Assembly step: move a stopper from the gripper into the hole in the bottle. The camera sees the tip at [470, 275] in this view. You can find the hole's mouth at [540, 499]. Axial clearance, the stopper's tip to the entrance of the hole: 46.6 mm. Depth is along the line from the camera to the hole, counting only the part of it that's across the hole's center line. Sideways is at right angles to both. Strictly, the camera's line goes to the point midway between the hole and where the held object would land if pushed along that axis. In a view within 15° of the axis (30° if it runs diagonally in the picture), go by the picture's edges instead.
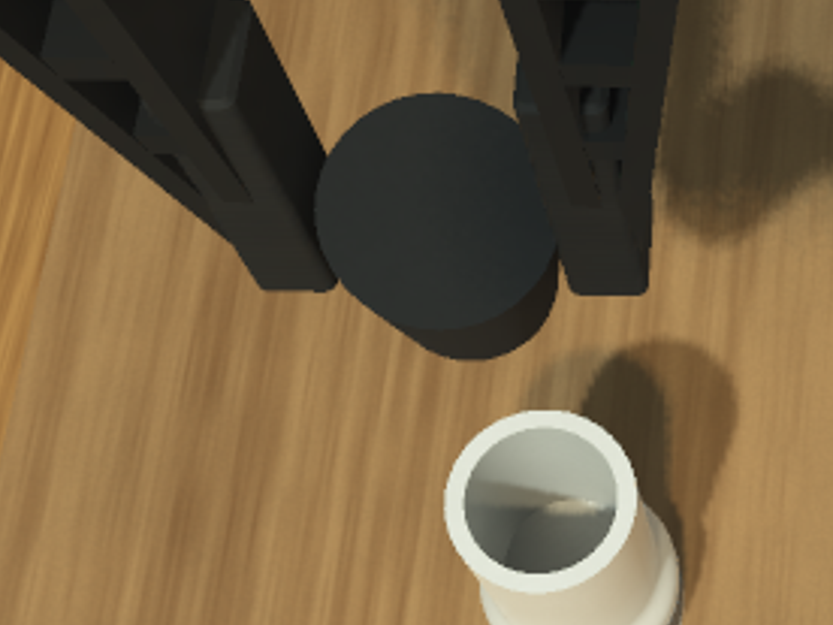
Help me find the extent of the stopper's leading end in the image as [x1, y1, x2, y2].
[382, 189, 558, 361]
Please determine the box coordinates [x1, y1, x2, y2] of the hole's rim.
[463, 428, 617, 573]
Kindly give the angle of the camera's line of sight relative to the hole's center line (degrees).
18°
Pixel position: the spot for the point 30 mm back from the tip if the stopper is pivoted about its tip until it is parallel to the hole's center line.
[404, 123]
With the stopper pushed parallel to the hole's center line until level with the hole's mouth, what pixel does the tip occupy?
[539, 430]
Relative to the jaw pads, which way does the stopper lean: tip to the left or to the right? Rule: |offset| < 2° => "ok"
left
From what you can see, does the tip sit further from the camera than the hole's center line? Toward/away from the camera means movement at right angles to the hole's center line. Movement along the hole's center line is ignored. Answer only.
yes
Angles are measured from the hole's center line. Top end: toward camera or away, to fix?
away
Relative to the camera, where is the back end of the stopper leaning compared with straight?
Toward the camera
